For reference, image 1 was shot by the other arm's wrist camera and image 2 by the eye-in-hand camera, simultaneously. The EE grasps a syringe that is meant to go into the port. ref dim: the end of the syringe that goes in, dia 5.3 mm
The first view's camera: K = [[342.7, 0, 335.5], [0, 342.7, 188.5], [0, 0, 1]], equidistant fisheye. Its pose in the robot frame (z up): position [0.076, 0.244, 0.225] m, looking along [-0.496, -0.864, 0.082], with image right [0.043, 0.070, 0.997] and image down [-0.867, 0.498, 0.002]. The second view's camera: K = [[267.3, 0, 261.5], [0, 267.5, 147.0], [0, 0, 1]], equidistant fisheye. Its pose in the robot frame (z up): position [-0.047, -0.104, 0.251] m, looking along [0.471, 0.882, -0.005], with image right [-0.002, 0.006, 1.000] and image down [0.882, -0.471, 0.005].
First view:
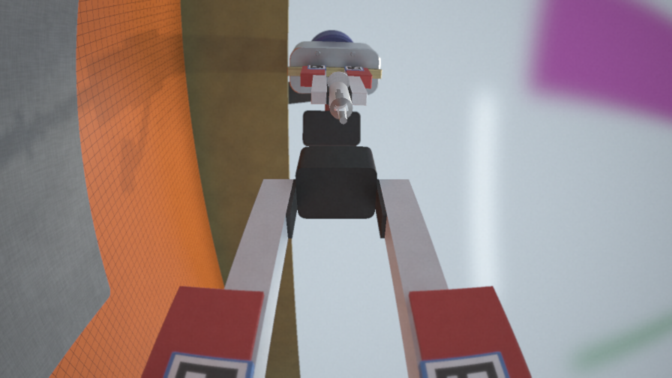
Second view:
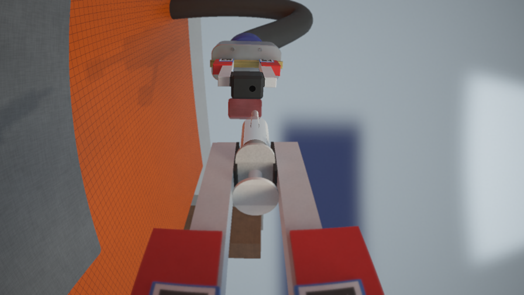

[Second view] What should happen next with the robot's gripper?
Swing the syringe's tail end 2° right, pivoting on its tip. Move the syringe 0.8 mm to the far side. Then slide it straight in.
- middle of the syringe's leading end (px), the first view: (343, 120)
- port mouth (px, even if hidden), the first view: (346, 166)
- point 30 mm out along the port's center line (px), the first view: (345, 139)
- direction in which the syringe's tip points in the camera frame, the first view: [0.04, 0.52, -0.86]
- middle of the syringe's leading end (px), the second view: (254, 113)
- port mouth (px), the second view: (252, 88)
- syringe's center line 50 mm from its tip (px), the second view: (255, 152)
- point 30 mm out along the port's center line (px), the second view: (253, 99)
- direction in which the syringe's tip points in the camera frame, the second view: [-0.03, -0.49, 0.87]
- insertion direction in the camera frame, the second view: [-0.06, -0.47, 0.88]
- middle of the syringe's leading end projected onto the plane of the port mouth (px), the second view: (252, 87)
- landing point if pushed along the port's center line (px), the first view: (346, 168)
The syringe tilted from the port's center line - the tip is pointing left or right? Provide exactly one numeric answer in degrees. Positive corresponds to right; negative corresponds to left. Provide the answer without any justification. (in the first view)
2
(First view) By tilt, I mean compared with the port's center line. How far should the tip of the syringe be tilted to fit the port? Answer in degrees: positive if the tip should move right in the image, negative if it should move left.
-2°
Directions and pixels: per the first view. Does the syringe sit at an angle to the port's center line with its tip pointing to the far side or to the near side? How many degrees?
far side, 1°
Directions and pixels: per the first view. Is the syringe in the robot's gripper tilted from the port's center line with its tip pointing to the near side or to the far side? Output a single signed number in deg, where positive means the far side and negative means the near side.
1
